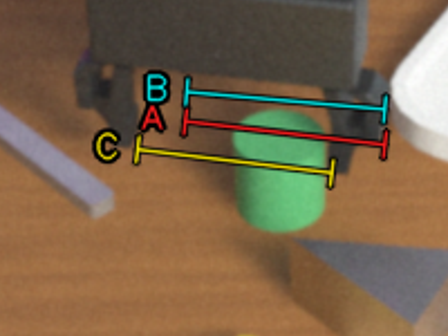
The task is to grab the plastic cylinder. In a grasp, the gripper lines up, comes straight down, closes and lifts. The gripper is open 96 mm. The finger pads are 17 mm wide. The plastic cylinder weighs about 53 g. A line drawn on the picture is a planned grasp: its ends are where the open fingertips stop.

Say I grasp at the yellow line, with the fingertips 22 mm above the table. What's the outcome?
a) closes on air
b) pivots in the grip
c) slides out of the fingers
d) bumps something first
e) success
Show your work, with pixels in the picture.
Open fingertips: [137, 149] and [331, 172]
Way in: clear.
The fingers overlap it by 18 mm from their tips.
Width at the pads: 43 mm
Once gripped, the pads press on it head-on.
Weight: about 53 g
Center of mass: [279, 170], 1 mm horizontally from the middle of where it's gripped
The pads can hold that.
Answer: e
